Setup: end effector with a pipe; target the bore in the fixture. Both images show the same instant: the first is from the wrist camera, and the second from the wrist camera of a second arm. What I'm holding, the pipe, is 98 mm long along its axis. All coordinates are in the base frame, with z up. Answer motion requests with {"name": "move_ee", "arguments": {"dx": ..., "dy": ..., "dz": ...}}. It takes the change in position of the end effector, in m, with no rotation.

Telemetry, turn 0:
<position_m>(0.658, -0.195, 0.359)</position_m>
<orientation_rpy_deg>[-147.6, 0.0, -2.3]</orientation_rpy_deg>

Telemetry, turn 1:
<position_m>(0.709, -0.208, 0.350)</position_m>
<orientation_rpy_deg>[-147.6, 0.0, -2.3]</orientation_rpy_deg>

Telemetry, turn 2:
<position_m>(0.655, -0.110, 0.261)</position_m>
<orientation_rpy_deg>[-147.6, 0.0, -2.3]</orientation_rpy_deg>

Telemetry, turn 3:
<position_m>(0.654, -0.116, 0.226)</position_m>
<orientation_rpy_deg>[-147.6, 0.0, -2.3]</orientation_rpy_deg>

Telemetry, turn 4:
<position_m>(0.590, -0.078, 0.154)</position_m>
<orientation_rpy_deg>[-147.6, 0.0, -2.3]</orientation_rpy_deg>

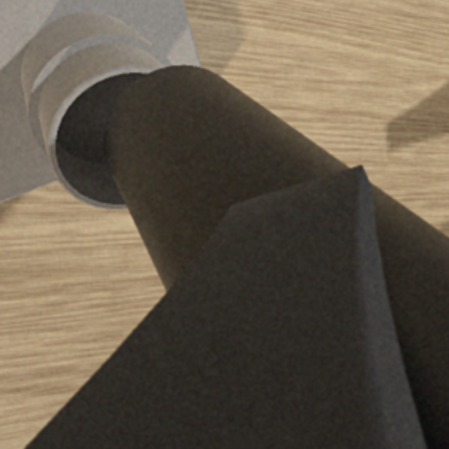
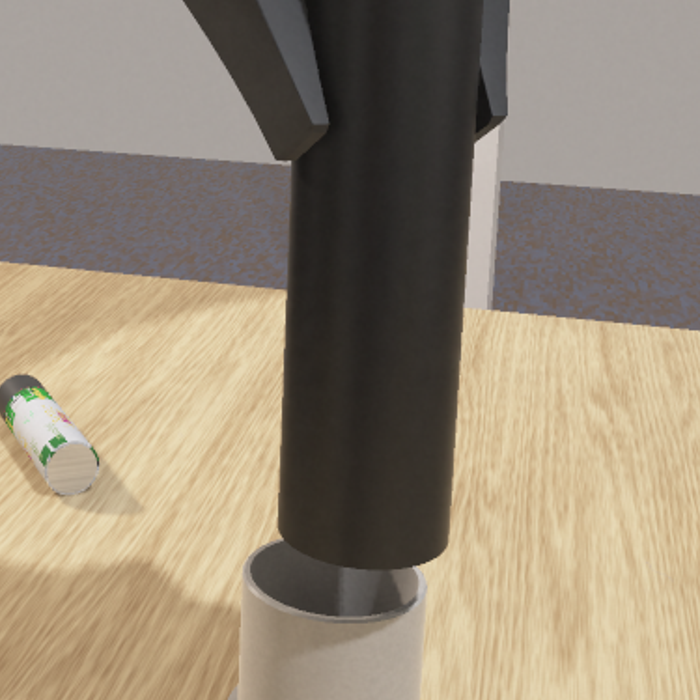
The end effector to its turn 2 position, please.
{"name": "move_ee", "arguments": {"dx": 0.065, "dy": -0.032, "dz": 0.107}}

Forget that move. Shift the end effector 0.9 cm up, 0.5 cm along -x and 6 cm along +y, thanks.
{"name": "move_ee", "arguments": {"dx": -0.005, "dy": 0.060, "dz": 0.009}}
